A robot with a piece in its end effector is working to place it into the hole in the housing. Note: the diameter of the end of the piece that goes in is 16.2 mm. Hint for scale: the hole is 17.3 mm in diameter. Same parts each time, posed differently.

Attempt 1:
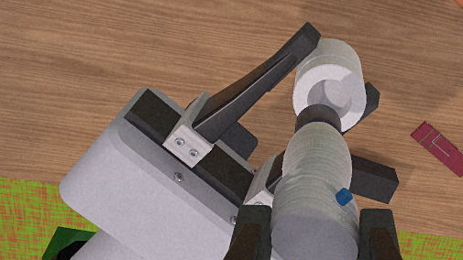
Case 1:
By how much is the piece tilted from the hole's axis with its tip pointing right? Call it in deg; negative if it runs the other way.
0
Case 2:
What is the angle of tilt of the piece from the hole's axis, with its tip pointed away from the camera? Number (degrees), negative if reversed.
0
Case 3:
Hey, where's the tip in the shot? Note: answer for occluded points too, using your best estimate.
(318, 124)
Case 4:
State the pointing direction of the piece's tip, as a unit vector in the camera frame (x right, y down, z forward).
[0.01, -0.51, 0.86]

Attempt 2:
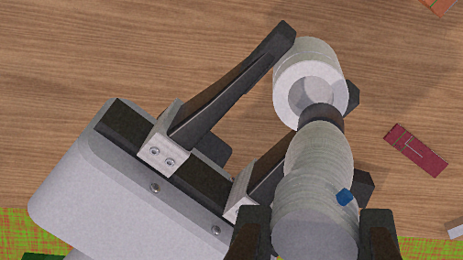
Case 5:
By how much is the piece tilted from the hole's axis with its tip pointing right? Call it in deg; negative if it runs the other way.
+5
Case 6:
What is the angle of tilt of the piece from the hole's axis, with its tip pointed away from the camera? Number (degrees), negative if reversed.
-1
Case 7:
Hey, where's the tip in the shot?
(321, 123)
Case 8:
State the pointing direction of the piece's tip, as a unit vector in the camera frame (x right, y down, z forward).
[0.02, -0.51, 0.86]

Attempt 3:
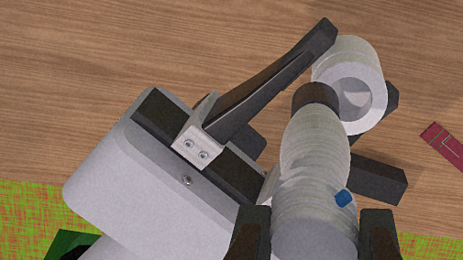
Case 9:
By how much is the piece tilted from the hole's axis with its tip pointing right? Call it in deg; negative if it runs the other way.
0
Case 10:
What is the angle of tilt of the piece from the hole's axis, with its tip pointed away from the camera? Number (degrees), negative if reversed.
-8
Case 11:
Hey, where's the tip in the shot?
(315, 102)
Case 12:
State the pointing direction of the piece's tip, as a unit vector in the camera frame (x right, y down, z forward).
[0.00, -0.62, 0.79]

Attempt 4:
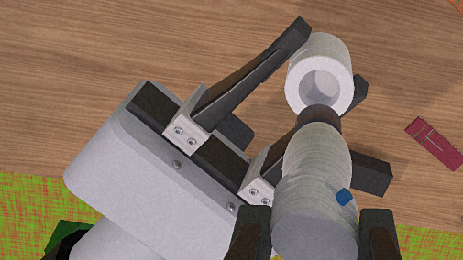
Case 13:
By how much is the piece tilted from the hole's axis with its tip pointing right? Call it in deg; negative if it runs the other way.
0
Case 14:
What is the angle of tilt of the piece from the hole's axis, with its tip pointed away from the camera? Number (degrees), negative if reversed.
0
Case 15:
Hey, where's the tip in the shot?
(318, 124)
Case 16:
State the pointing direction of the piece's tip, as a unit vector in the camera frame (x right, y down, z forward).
[0.01, -0.51, 0.86]

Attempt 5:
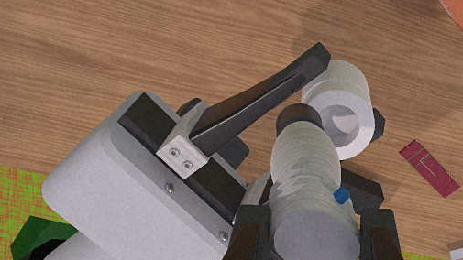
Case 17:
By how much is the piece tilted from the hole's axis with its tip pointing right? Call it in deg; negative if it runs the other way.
-6
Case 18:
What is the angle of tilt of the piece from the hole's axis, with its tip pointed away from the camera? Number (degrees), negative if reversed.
0
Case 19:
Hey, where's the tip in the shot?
(298, 124)
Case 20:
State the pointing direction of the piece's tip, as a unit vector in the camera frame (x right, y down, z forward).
[-0.09, -0.51, 0.86]

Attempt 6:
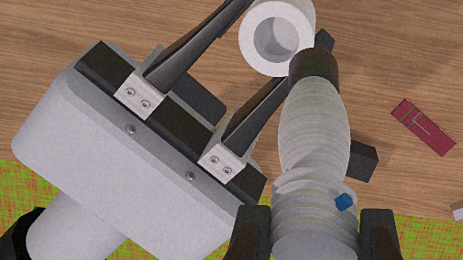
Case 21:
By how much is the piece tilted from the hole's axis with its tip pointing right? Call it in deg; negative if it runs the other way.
-1
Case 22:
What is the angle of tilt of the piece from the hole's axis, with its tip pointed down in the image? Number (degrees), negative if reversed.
-20
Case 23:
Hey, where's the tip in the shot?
(313, 67)
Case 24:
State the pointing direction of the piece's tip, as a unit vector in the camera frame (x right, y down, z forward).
[-0.01, -0.77, 0.64]

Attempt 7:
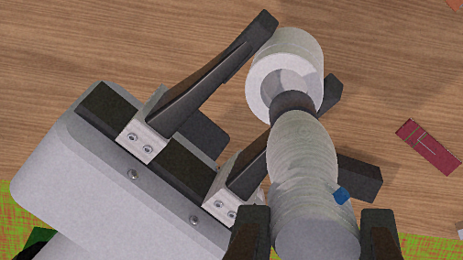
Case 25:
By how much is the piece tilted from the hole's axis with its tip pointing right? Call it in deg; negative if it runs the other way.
-9
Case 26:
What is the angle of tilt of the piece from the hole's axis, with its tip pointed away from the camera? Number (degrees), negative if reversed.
-4
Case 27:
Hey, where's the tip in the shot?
(291, 110)
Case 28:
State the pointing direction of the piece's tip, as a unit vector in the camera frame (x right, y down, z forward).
[-0.13, -0.58, 0.81]

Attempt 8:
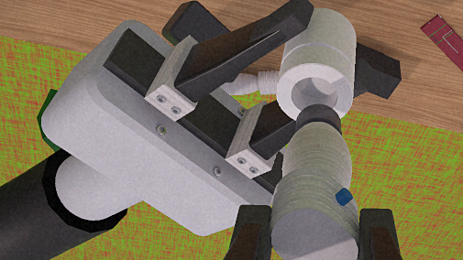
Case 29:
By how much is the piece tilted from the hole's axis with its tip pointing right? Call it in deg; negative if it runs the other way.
-2
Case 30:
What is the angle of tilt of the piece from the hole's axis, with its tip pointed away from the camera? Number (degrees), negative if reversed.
+18
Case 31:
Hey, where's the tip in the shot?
(318, 124)
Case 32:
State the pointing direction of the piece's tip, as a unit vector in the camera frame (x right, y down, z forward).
[0.01, -0.51, 0.86]
